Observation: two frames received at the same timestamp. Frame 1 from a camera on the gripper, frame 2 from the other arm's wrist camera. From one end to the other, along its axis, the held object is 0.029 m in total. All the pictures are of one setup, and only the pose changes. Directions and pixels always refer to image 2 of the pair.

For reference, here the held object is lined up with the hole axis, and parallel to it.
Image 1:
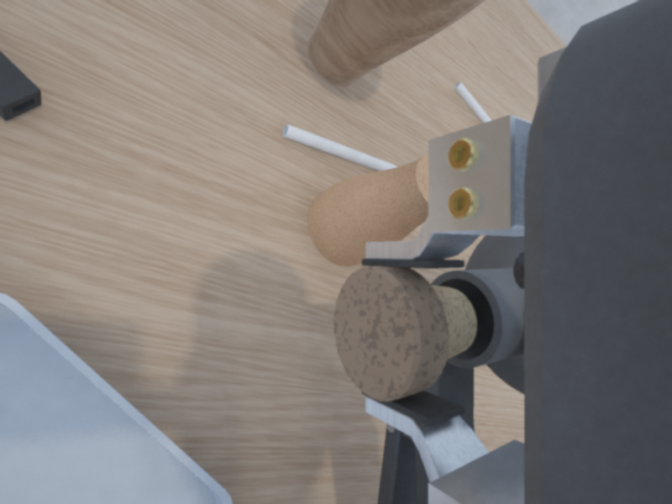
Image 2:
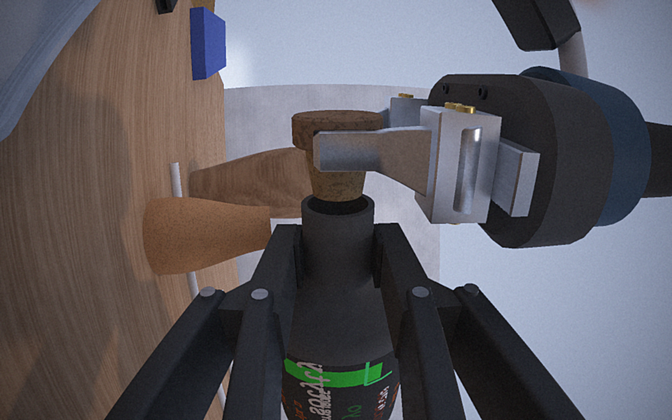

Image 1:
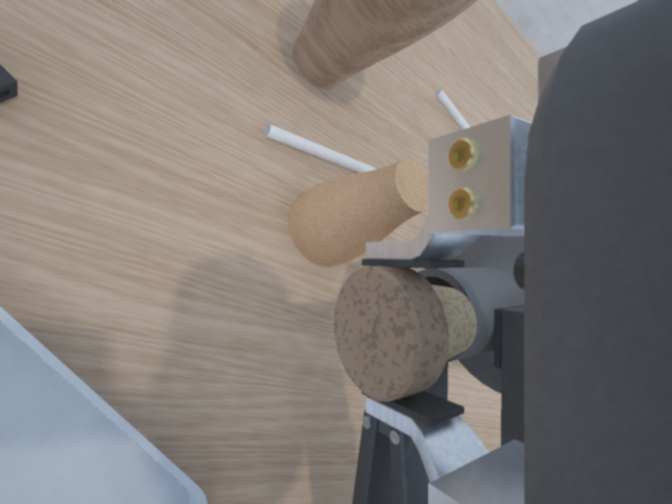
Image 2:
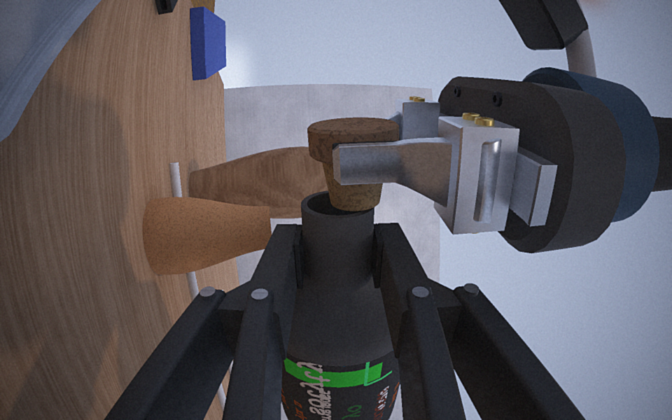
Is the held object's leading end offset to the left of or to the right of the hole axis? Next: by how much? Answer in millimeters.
right, 6.7 mm
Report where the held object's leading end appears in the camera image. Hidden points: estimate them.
(355, 200)
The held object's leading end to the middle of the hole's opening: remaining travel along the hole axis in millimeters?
0.9 mm

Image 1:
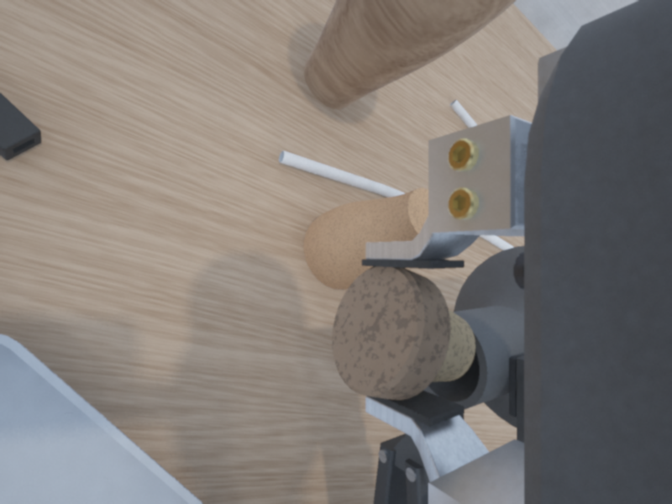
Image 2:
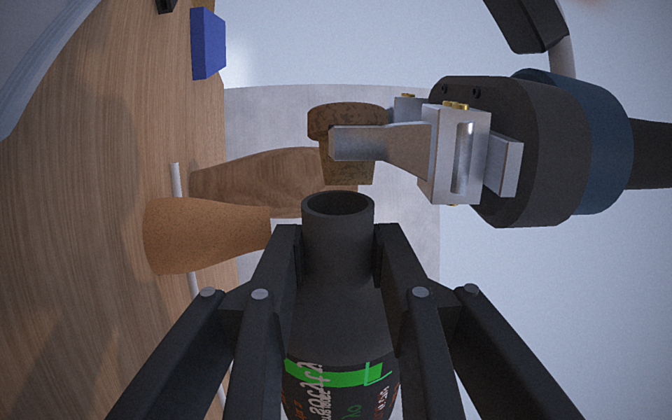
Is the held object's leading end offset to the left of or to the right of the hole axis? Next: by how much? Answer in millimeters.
right, 4.2 mm
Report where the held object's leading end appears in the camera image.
(348, 184)
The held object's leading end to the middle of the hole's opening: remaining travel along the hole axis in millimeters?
5.0 mm

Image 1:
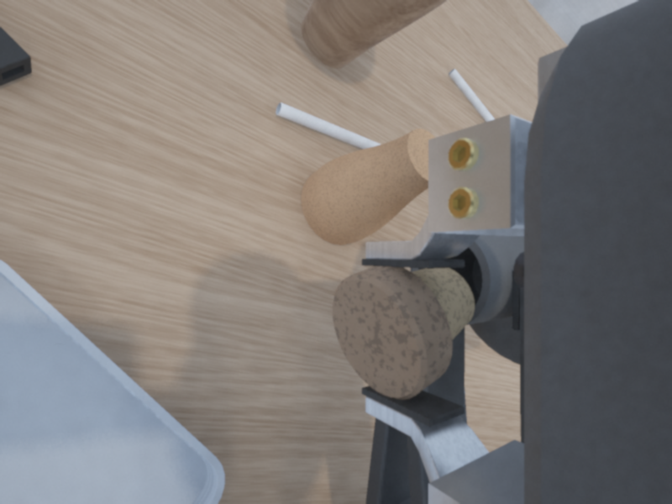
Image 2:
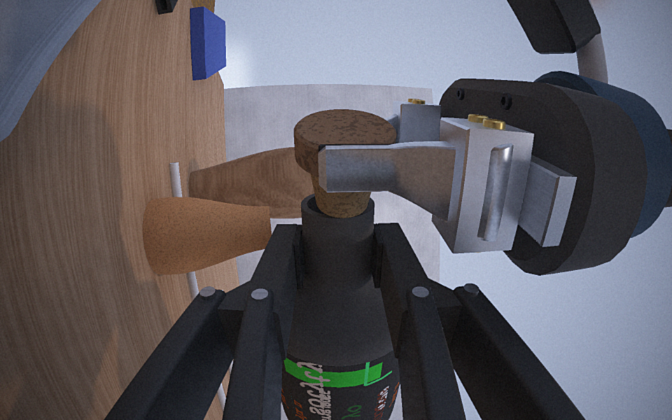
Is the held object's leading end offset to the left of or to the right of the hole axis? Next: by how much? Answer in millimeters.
right, 1.6 mm
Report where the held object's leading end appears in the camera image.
(342, 201)
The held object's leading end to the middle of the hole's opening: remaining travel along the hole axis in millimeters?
2.7 mm

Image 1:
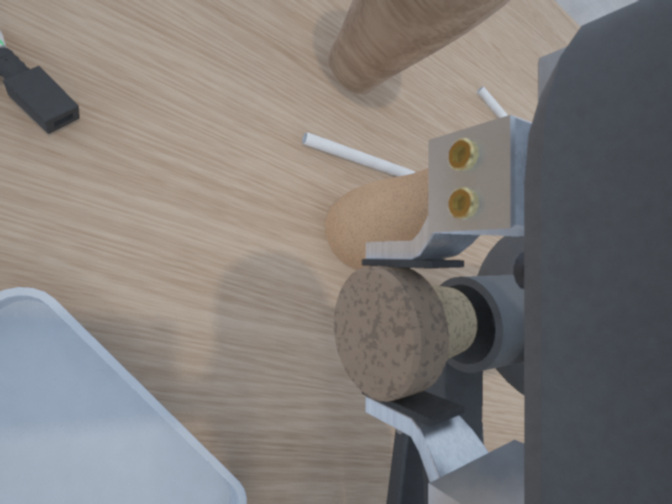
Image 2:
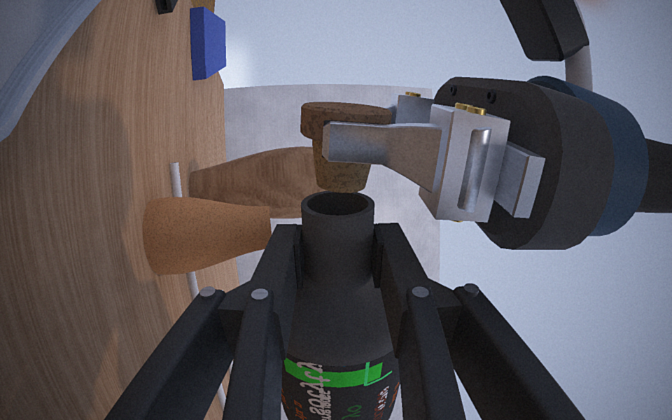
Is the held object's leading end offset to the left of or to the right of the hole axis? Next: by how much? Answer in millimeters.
right, 1.2 mm
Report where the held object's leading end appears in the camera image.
(341, 183)
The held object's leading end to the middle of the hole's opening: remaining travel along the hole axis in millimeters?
6.9 mm

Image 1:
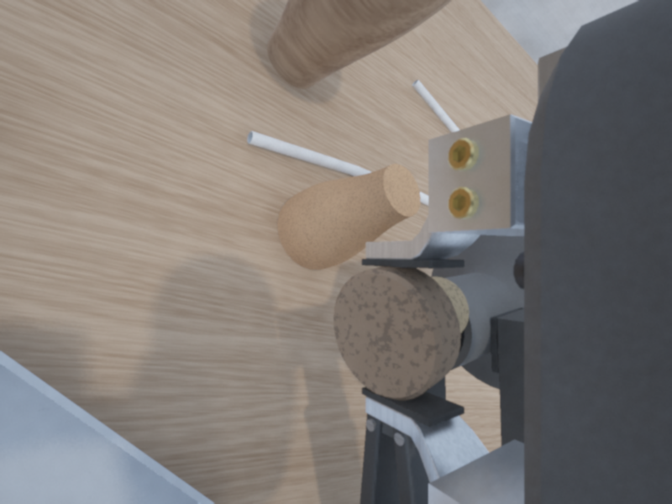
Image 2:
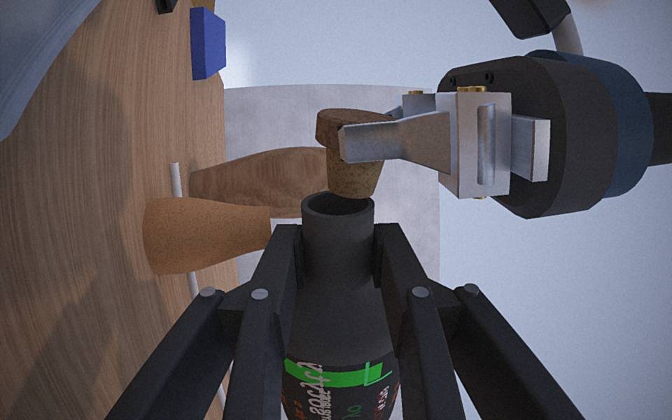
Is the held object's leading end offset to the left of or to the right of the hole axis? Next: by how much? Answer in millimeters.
right, 5.1 mm
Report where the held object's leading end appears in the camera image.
(351, 188)
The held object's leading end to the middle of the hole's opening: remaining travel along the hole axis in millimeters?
3.2 mm
